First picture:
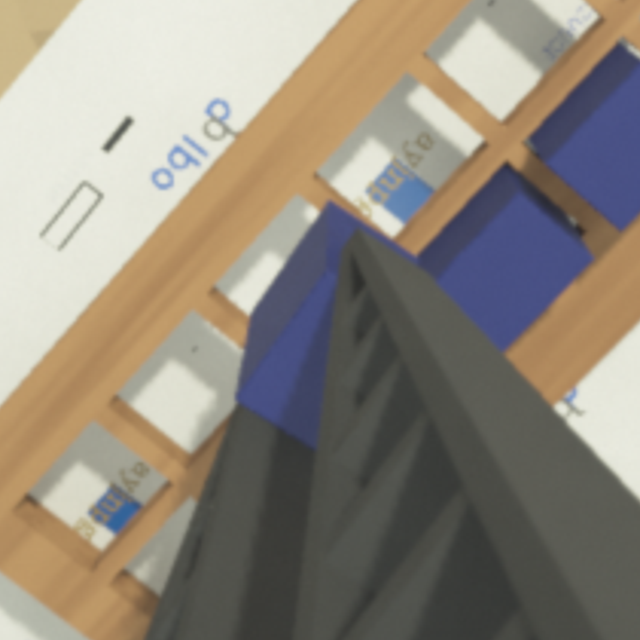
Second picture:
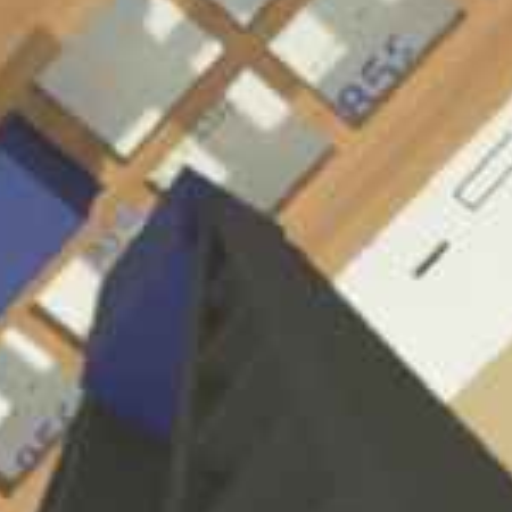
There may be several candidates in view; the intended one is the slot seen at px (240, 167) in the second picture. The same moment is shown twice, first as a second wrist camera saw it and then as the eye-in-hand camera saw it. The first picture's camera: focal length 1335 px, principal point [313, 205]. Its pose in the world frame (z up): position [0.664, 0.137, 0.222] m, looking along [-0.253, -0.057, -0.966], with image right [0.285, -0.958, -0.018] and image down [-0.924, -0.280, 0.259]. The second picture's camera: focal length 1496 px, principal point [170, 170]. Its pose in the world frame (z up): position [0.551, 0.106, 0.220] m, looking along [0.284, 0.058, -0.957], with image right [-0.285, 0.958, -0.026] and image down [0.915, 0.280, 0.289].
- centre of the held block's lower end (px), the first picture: [334, 283]
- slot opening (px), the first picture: [292, 279]
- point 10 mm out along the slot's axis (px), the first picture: [290, 301]
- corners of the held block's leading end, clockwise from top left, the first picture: [328, 198], [418, 256], [338, 365], [251, 309]
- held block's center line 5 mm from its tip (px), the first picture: [333, 296]
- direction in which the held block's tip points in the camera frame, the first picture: [0.02, -0.27, 0.96]
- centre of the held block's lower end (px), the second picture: [190, 256]
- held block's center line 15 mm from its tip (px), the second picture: [189, 301]
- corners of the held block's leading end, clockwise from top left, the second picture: [184, 161], [284, 226], [196, 347], [97, 285]
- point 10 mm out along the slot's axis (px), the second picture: [241, 191]
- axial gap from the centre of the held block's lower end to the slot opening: 18.5 mm
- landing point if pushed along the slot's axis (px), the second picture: [192, 207]
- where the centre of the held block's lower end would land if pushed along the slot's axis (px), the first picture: [334, 243]

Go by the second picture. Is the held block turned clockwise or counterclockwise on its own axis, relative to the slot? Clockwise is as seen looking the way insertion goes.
counterclockwise

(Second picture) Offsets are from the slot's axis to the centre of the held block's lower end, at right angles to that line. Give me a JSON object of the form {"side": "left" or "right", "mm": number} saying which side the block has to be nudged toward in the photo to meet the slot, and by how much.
{"side": "right", "mm": 6.3}

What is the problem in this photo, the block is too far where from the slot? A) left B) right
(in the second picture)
A

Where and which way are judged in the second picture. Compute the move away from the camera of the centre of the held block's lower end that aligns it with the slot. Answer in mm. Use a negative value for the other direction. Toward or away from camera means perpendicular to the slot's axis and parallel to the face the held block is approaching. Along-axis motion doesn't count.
-5.4

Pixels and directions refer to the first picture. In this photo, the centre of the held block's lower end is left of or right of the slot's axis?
right

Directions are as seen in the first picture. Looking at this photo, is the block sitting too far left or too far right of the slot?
It's sitting too far right.

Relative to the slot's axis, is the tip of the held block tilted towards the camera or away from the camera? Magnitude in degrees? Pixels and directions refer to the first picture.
towards, 1 degree
